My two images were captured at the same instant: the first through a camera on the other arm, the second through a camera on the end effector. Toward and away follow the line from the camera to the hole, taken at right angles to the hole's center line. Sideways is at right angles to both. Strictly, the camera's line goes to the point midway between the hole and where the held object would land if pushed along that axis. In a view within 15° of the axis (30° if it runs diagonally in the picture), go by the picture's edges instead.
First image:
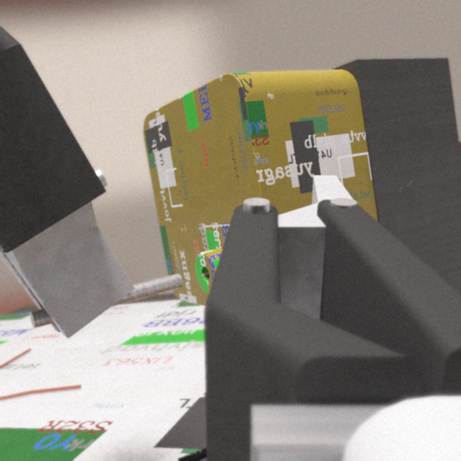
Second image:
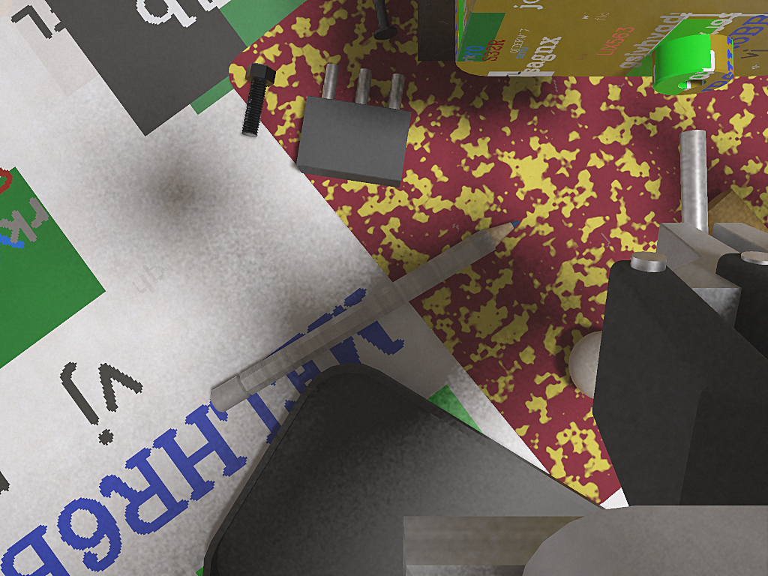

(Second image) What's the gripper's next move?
It's lined up and straight, so push it straight in.
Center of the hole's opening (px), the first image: (205, 273)
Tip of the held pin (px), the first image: (179, 280)
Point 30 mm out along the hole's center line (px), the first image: (115, 297)
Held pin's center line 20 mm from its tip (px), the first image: (117, 297)
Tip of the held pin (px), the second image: (692, 133)
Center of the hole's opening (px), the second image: (692, 83)
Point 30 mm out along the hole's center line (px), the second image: (694, 243)
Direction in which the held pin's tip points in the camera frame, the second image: [-0.01, -1.00, 0.04]
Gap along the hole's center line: 9 mm
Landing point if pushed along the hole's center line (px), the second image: (691, 83)
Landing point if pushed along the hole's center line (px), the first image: (205, 273)
